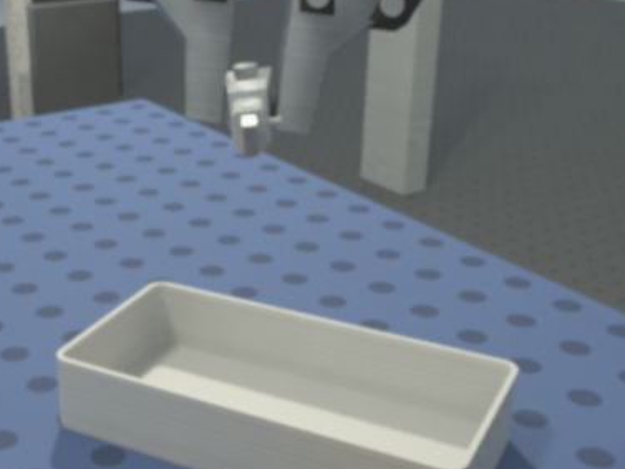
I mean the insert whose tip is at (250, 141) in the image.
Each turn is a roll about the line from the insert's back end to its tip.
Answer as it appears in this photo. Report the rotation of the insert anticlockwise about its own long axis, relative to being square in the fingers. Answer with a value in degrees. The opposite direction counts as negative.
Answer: 14
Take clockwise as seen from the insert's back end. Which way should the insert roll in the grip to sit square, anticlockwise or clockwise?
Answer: anticlockwise
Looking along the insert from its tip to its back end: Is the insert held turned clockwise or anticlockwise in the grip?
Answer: anticlockwise
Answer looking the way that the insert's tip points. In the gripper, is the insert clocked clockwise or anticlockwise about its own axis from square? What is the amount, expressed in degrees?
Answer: clockwise, 14 deg
